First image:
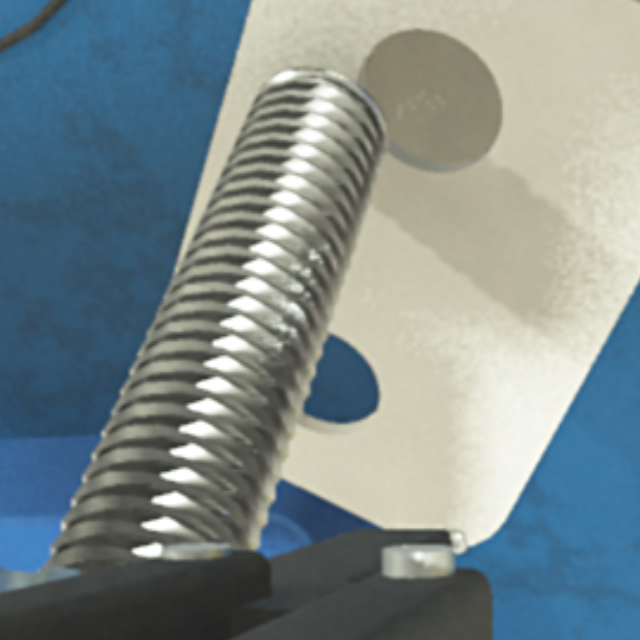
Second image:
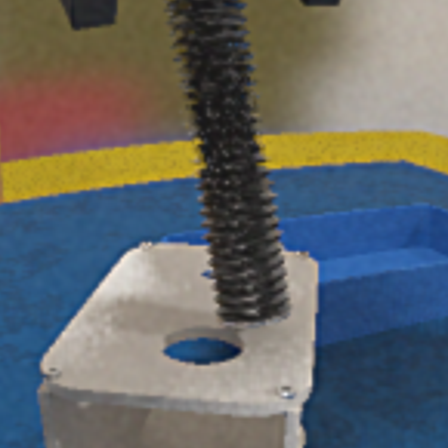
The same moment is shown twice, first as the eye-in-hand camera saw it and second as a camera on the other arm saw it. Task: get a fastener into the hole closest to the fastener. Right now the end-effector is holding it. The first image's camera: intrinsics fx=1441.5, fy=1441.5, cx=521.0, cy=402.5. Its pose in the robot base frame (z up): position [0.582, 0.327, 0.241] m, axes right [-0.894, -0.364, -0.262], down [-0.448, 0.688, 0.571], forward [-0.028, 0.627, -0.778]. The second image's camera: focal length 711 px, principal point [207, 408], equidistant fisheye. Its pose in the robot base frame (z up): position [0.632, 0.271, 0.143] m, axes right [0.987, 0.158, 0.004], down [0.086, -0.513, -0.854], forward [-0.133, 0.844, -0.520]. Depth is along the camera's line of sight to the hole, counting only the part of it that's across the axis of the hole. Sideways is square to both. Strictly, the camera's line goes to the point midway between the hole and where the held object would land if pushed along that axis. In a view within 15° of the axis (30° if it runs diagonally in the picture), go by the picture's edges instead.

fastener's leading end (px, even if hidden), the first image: [321, 124]
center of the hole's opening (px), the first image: [429, 103]
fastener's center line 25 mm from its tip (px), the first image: [276, 240]
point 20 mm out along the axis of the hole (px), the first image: [380, 166]
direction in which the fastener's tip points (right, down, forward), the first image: [0.13, -0.72, 0.68]
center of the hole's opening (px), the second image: [202, 344]
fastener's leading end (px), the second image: [254, 318]
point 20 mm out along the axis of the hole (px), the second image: [202, 270]
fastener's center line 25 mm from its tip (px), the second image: [240, 222]
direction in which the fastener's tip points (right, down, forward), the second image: [0.16, 0.91, 0.38]
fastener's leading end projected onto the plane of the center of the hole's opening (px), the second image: [254, 335]
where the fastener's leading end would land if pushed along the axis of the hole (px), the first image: [334, 109]
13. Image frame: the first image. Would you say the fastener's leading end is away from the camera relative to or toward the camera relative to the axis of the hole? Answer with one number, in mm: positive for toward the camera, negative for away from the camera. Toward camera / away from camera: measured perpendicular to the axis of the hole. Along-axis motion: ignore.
-11.0
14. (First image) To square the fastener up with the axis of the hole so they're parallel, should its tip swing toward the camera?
no
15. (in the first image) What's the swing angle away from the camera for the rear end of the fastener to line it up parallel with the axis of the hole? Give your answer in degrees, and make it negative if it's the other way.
-3.7
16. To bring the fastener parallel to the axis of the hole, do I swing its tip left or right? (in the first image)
right
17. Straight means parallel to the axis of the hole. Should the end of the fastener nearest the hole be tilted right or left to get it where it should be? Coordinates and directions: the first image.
right
